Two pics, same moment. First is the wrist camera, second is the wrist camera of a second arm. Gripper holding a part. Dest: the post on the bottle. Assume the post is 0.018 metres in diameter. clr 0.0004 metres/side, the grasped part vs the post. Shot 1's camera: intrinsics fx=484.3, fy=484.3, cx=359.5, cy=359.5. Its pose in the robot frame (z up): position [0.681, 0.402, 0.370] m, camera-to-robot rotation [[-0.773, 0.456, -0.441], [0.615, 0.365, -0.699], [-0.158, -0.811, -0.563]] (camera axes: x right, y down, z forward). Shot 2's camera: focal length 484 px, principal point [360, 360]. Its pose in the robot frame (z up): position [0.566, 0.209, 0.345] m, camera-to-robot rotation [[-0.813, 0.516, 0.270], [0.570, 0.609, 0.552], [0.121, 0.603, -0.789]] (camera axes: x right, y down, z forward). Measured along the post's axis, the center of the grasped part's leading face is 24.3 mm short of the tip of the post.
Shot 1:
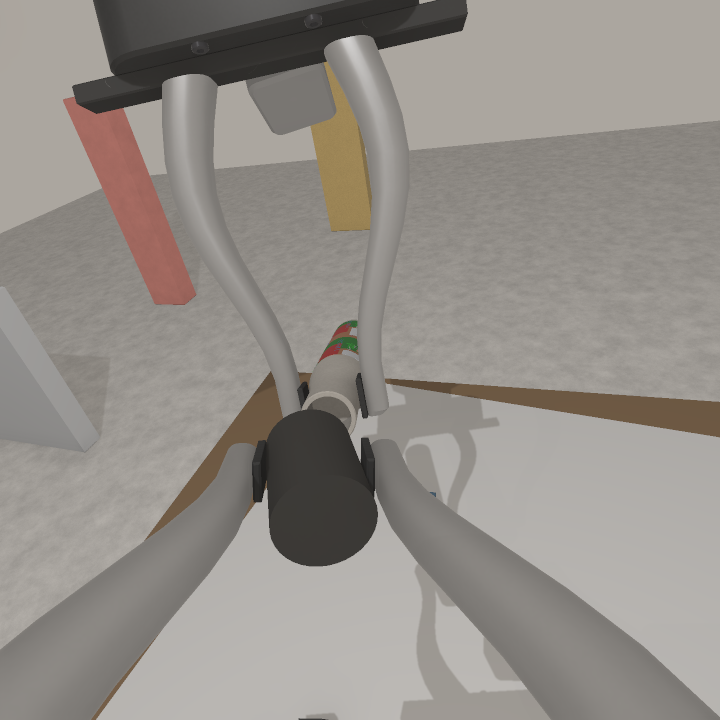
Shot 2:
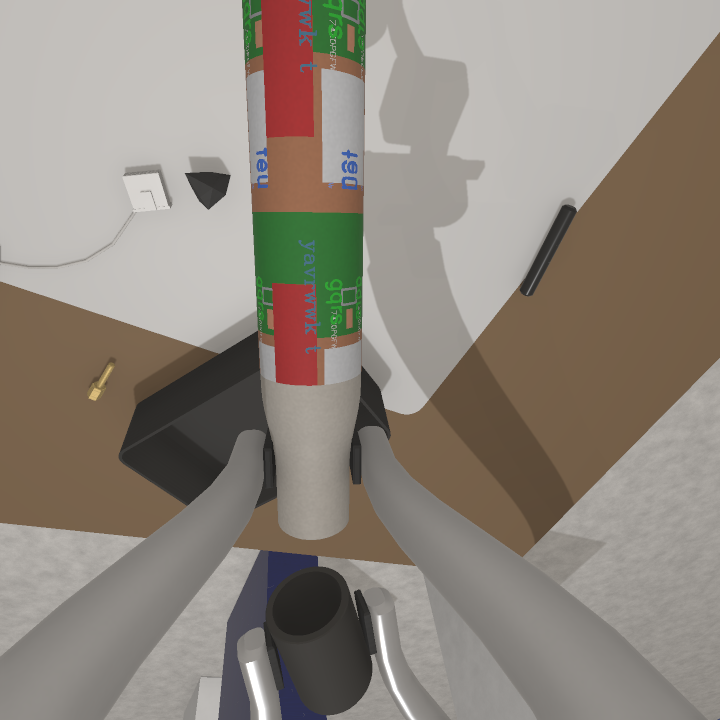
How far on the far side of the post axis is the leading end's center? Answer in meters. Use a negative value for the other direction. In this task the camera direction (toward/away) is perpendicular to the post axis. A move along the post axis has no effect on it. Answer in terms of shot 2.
-0.0013

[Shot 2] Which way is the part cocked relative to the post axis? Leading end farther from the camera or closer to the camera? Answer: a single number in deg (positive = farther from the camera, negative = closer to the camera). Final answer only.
-9

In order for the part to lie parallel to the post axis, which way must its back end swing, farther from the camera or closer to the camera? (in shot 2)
Closer

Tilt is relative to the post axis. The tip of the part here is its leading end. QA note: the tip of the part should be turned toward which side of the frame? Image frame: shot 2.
Right

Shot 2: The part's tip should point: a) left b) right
b
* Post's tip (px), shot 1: [328, 418]
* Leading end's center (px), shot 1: [308, 447]
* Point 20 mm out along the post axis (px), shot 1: [319, 444]
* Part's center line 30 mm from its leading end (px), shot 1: [324, 518]
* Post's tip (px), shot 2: [313, 518]
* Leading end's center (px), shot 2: [307, 601]
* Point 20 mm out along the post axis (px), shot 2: [315, 584]
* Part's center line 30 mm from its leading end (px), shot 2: [333, 669]
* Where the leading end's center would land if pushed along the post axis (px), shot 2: [305, 522]
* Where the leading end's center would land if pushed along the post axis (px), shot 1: [320, 415]
